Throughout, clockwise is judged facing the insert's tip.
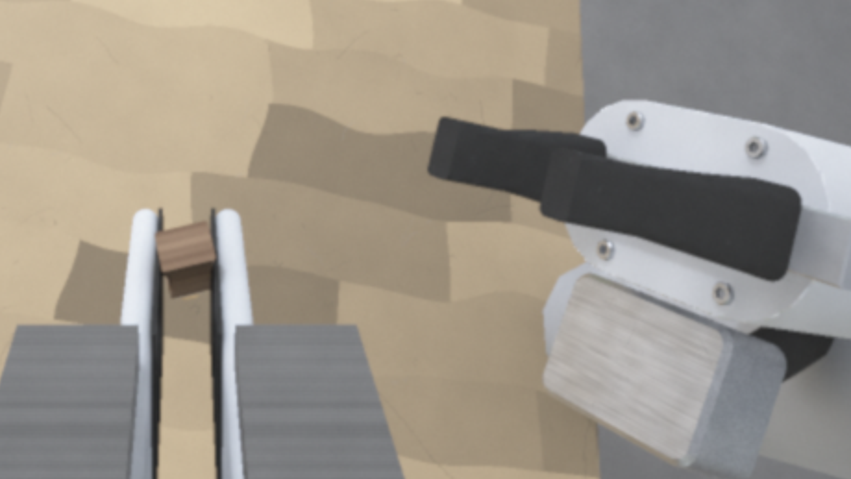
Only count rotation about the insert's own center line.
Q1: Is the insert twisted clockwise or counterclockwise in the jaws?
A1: clockwise
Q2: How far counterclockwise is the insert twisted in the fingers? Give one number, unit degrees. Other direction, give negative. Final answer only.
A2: -13
